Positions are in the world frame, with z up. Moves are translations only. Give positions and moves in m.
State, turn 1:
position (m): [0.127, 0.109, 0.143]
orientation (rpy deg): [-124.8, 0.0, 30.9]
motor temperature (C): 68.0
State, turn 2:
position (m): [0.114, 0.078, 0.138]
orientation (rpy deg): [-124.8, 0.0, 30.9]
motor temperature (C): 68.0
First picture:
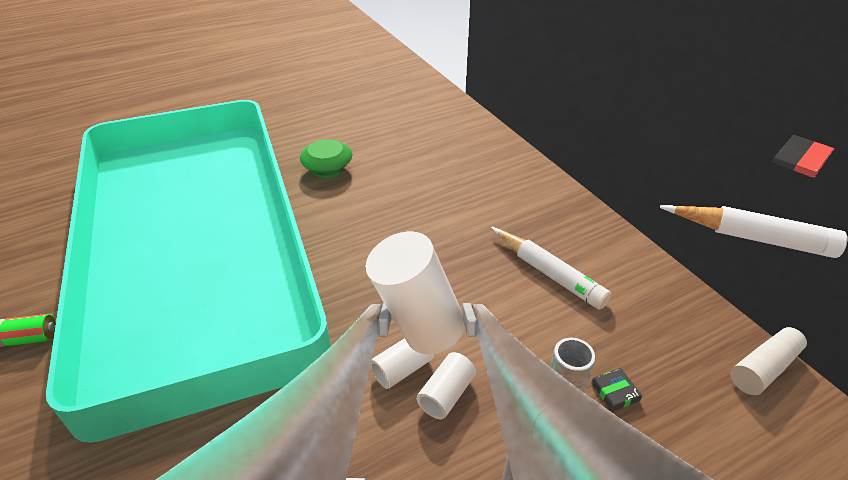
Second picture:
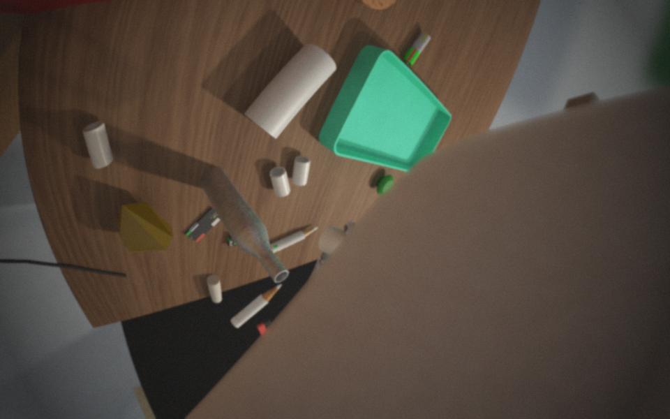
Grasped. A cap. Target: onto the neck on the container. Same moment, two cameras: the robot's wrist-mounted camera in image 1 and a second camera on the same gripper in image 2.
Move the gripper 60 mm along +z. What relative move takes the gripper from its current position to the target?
[0.000, 0.000, 0.060]
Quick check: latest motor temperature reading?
68.0 C
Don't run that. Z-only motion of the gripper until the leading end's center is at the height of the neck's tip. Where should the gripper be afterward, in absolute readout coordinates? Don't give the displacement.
[0.114, 0.078, 0.132]
